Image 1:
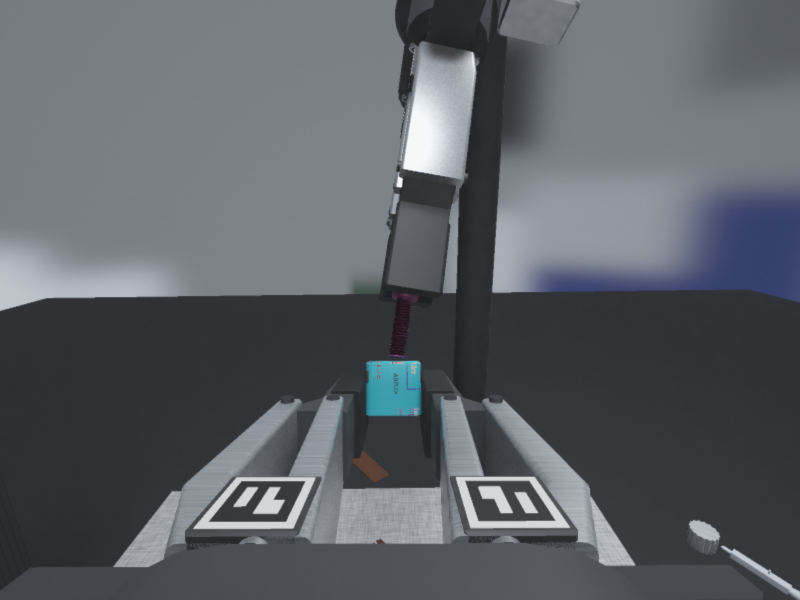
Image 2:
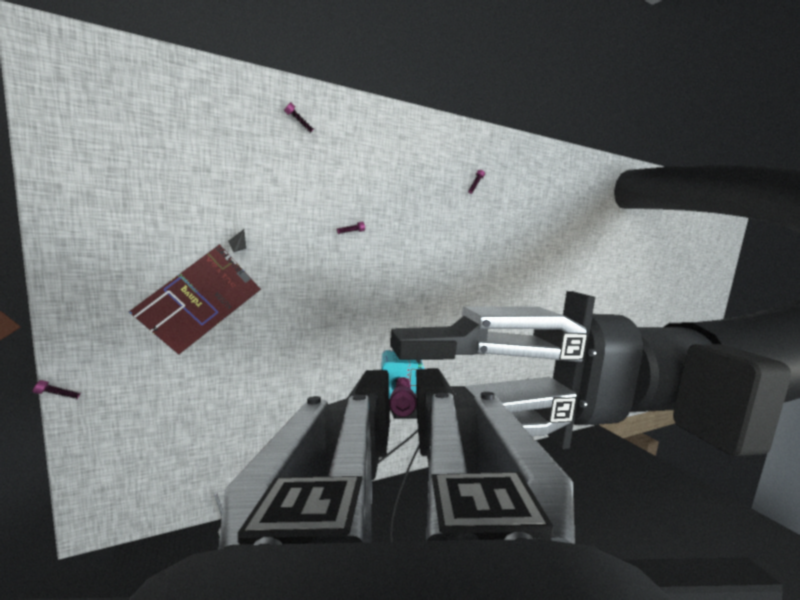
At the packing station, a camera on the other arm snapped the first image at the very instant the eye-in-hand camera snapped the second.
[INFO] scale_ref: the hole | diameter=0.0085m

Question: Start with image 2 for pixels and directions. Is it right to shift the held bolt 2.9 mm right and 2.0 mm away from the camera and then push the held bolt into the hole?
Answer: No. That move goes the wrong way. Swing the held bolt's back end 3° right and 9° away from the camera, pivoting on its leading end. Move the held bolt 2.9 mm left and 2.0 mm away from the camera. Then slide it straight in.
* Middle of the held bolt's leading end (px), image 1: (396, 357)
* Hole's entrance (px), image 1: (391, 361)
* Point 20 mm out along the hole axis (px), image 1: (391, 318)
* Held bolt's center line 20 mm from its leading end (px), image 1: (402, 314)
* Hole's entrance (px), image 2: (398, 386)
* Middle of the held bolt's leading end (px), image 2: (403, 383)
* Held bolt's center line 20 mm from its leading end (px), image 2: (403, 394)
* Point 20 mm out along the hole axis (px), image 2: (400, 403)
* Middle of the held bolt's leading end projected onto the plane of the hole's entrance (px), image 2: (403, 382)
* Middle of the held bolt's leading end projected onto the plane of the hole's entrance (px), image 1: (396, 361)
